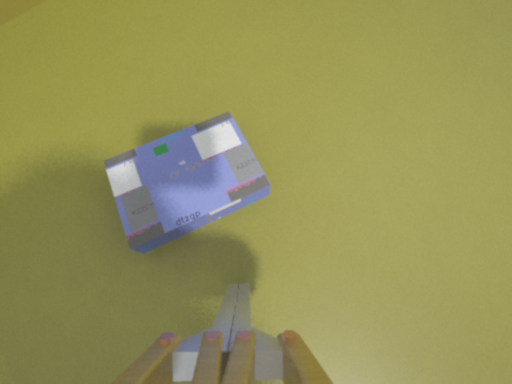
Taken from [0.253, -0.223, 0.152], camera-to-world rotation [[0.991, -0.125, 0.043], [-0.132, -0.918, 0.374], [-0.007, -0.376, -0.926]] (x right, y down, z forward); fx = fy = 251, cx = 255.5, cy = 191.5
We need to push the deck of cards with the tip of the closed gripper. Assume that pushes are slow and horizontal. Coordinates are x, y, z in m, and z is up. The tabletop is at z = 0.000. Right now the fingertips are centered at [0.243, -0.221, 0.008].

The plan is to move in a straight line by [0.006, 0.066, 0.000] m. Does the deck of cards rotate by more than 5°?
Yes.
